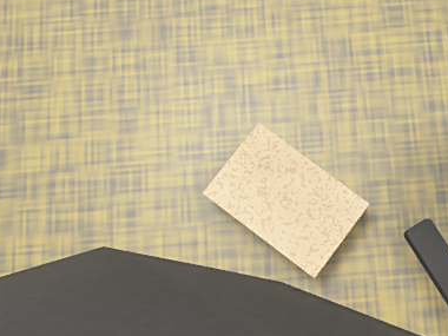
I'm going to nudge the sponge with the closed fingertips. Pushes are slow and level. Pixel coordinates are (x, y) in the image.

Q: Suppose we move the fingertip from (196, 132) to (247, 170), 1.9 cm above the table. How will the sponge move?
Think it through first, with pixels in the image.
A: In the image, it goes mostly right.
The center of mass is at (287, 201).
The push's line passes through the center of mass.
Pushing right, through the center of mass, slides it with almost no turn.
Answer: It slides along with almost no turn.
